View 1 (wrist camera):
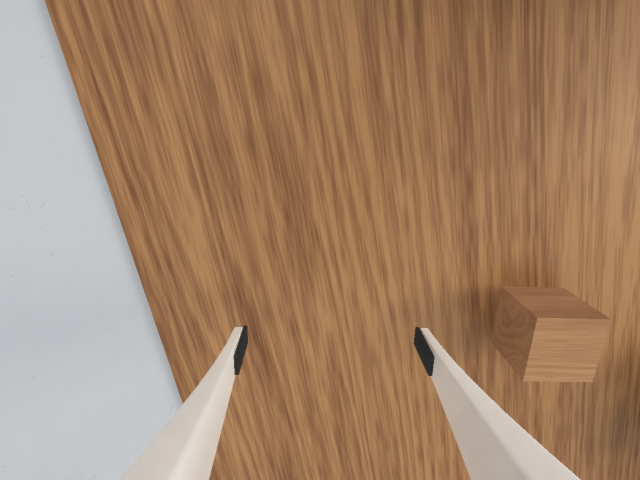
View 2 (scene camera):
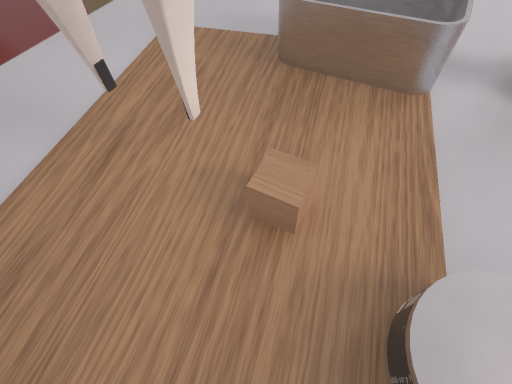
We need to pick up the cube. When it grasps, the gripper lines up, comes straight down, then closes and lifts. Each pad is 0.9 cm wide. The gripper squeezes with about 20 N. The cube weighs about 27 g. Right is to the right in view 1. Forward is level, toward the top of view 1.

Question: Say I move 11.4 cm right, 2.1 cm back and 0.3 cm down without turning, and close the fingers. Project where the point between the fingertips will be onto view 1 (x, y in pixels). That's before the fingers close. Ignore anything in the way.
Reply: [571, 366]

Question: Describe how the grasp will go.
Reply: The fingers miss it, and close on air.

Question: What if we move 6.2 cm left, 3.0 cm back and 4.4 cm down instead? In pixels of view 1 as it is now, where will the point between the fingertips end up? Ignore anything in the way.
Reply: [218, 340]

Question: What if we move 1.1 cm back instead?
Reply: [331, 356]

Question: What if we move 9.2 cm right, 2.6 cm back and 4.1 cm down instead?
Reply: [488, 334]

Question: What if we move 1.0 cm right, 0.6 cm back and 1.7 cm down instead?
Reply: [350, 326]
